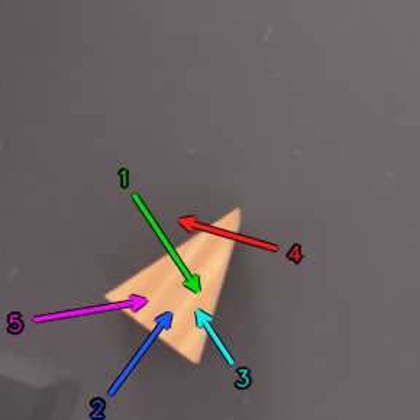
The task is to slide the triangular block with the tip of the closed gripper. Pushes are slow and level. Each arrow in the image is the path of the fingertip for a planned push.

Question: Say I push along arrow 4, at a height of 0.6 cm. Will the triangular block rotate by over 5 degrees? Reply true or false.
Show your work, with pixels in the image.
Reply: The push goes from [275, 248] to [181, 220].
In the image, it goes mostly left.
The center of mass is at [182, 292].
The push's line passes above the center of mass.
Pushing left, above the center of mass, turns it counterclockwise.
Answer: true
